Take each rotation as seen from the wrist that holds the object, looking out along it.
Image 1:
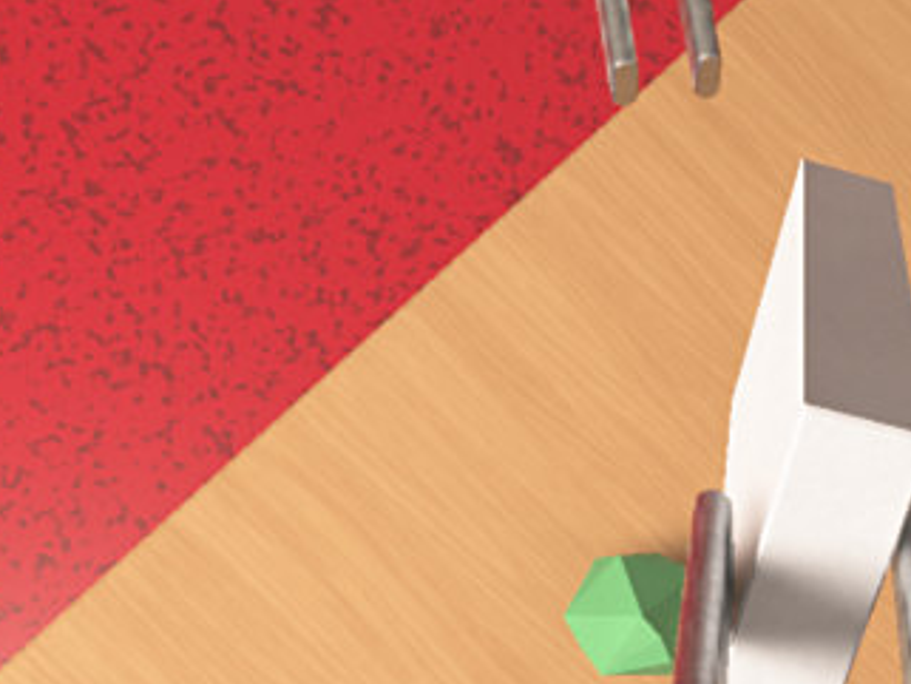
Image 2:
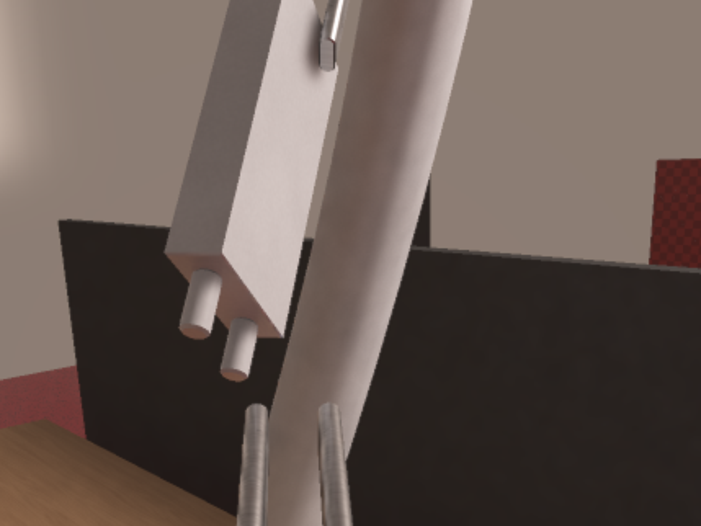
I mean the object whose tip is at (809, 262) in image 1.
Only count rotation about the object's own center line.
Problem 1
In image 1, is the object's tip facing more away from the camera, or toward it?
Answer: Away

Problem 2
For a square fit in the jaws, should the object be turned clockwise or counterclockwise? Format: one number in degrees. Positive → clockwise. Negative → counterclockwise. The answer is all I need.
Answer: -17

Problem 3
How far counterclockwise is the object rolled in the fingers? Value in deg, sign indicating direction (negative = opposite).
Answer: -17

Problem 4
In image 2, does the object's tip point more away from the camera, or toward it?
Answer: Toward
